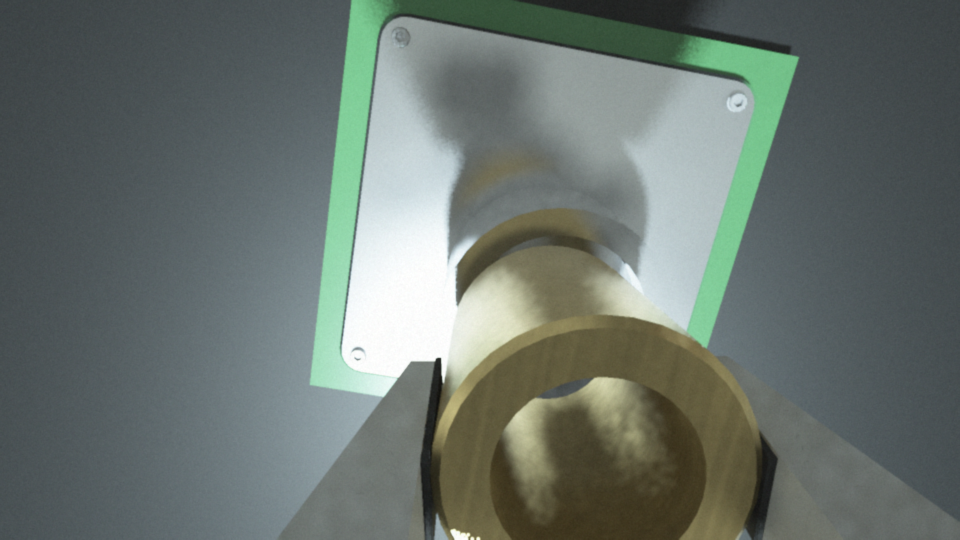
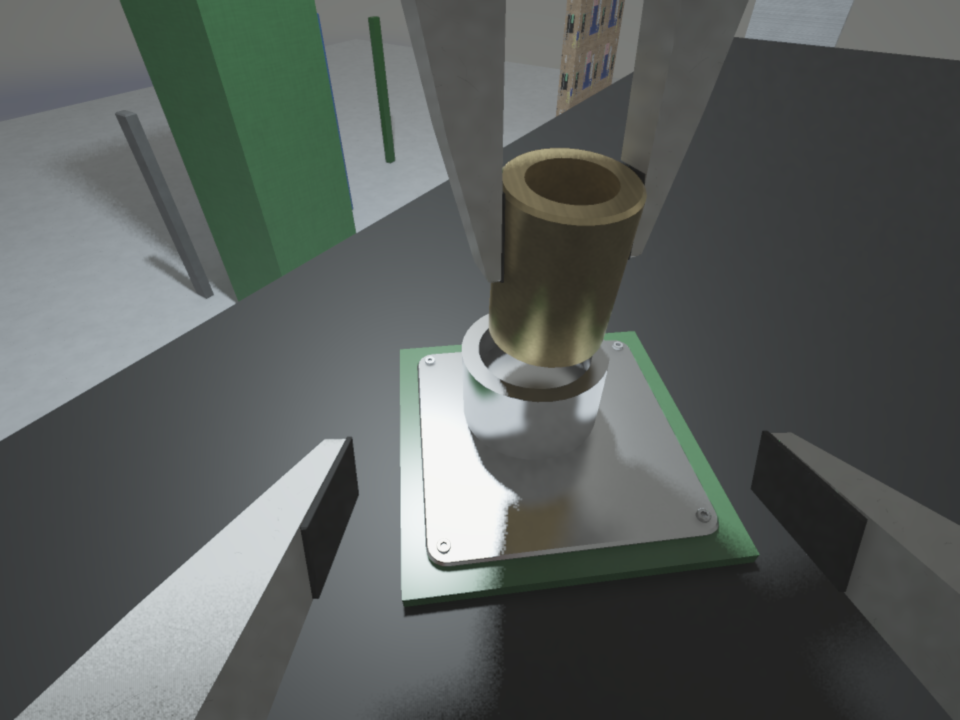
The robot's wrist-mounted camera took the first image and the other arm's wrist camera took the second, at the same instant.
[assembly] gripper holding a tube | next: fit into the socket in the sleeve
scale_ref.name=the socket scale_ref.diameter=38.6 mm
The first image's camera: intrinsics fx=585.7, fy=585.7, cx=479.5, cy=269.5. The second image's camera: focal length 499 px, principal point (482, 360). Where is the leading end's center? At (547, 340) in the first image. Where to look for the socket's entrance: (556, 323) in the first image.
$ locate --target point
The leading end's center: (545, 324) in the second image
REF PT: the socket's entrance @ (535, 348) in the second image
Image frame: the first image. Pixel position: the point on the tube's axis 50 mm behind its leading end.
(597, 478)

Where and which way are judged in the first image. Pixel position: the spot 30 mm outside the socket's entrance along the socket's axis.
(579, 392)

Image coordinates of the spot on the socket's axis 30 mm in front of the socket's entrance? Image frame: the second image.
(542, 272)

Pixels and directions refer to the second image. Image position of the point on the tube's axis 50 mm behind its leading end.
(572, 181)

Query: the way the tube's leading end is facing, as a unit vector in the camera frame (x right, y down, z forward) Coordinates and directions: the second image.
[-0.04, 0.67, 0.74]

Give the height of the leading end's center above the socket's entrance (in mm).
10 mm

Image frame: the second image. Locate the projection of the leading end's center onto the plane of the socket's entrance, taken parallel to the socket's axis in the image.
(543, 347)

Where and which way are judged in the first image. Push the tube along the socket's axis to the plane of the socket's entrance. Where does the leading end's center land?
(542, 322)

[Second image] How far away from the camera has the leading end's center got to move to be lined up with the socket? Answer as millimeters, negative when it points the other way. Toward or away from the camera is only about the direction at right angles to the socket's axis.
-1

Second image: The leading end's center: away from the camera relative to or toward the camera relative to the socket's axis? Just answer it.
Away

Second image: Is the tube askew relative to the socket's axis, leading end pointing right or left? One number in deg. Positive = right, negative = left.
-3

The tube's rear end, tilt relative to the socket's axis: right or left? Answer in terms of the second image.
Right

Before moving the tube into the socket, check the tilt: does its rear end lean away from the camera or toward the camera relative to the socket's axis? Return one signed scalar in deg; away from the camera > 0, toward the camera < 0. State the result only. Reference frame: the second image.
-5

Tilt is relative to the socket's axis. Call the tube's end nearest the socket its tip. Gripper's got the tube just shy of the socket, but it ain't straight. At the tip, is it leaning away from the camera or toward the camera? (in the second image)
Away
